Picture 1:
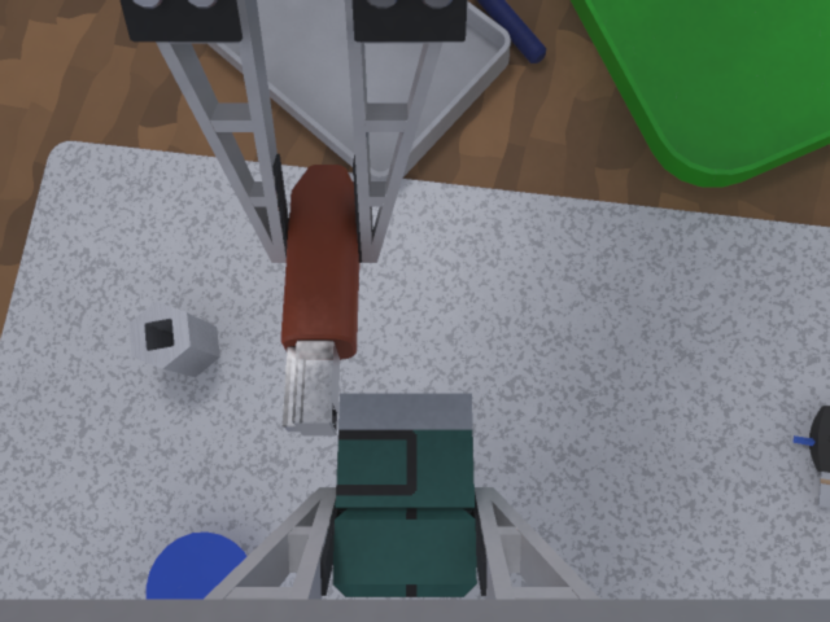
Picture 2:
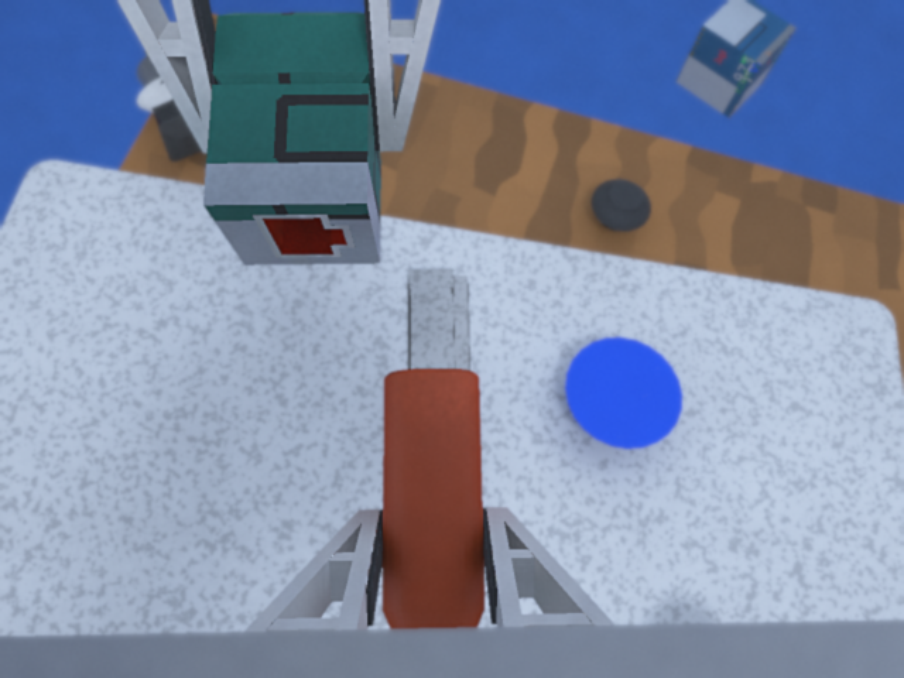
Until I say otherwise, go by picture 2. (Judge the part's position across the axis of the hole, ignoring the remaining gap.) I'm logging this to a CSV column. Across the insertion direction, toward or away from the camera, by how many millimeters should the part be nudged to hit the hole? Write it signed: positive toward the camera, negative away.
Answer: 15.2

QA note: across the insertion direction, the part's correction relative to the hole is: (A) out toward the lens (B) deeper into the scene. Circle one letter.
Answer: A

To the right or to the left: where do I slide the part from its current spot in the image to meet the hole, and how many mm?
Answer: To the left, 18.1 mm
